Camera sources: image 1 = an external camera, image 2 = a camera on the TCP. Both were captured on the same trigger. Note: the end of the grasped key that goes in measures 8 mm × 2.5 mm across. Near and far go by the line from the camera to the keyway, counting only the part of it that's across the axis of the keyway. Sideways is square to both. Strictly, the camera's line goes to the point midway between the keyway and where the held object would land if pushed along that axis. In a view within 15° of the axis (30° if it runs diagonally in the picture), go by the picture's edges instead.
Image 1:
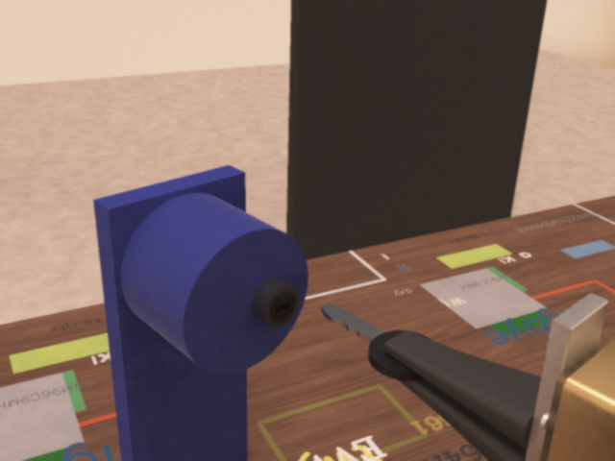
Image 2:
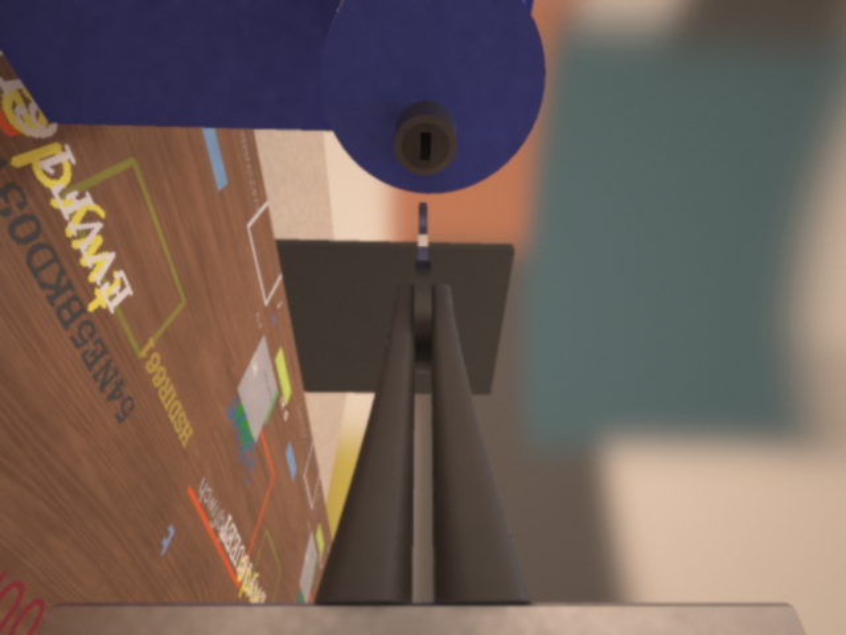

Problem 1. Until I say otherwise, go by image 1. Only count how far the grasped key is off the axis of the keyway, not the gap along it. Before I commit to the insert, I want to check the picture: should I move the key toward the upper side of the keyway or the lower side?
Move it toward the lower side in the picture.
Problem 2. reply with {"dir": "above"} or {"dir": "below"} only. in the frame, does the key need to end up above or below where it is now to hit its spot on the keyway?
{"dir": "below"}
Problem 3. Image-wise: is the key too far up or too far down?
Too far up
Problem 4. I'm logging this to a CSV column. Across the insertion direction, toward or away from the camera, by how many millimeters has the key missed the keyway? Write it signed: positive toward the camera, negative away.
-10
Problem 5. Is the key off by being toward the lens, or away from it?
Away from the lens, 10 mm.
